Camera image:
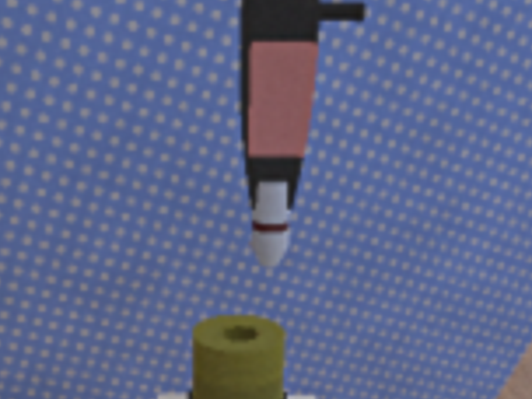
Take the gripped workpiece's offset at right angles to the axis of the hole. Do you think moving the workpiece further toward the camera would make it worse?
Yes
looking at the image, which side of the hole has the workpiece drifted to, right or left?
right
